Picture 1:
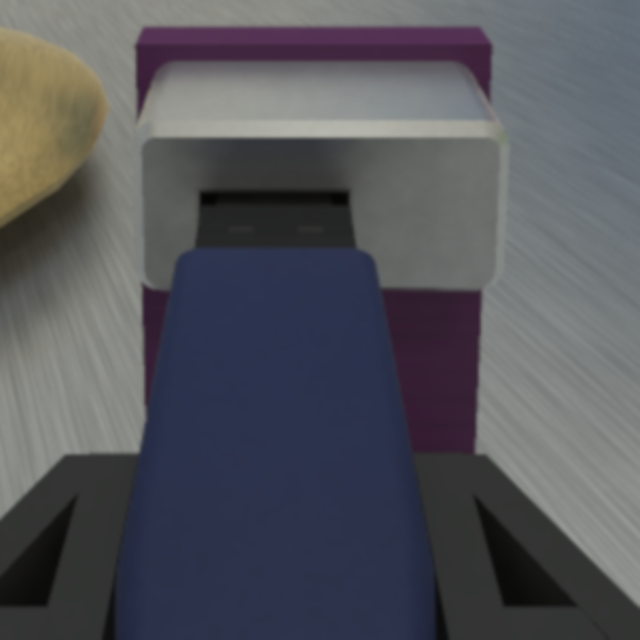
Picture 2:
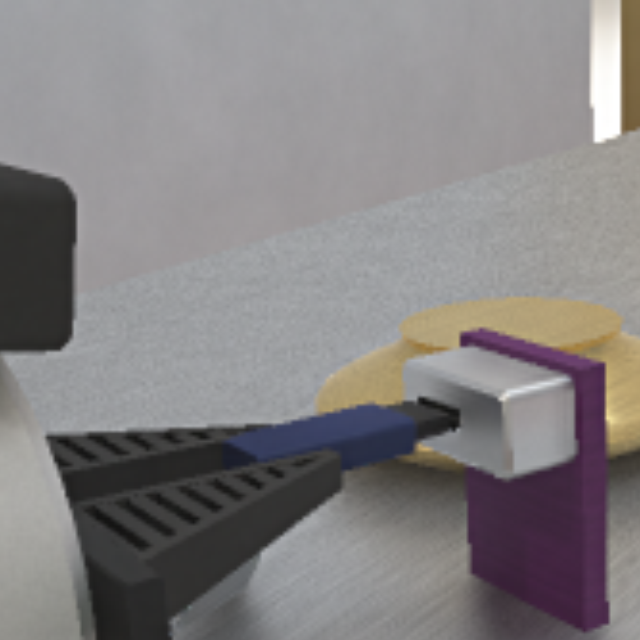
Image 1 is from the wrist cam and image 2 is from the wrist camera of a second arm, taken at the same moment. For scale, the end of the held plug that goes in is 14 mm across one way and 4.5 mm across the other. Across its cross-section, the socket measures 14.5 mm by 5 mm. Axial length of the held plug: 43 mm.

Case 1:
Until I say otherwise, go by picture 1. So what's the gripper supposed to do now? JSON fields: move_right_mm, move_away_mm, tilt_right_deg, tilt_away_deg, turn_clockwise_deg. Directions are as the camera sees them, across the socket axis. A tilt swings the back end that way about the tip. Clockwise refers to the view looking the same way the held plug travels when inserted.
{"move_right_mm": -0.1, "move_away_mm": -0.1, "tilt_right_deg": 0, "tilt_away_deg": 0, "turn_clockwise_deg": 0}

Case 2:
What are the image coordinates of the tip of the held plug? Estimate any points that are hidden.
(275, 226)

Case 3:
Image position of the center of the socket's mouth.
(274, 214)

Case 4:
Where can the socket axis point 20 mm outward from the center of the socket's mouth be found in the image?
(273, 358)

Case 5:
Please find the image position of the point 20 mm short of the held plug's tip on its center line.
(275, 378)

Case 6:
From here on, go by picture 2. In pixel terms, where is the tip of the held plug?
(431, 417)

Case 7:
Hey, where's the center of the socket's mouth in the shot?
(439, 414)

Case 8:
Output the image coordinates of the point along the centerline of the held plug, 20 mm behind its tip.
(346, 438)

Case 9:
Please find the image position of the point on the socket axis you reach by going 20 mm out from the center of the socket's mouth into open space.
(354, 436)

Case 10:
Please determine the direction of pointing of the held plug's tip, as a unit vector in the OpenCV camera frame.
[0.80, -0.23, 0.55]

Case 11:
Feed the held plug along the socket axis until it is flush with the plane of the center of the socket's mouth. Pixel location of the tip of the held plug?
(439, 415)

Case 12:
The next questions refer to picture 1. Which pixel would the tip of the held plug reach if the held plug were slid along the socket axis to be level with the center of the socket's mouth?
(275, 215)
